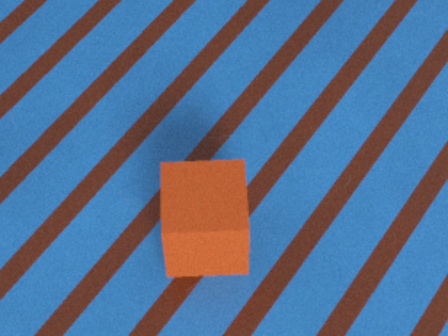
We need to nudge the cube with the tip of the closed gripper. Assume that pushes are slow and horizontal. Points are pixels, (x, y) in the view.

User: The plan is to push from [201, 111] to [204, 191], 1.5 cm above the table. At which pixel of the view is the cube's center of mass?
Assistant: [205, 219]

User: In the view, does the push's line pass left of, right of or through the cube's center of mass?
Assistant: Through it

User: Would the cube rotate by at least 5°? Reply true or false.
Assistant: false
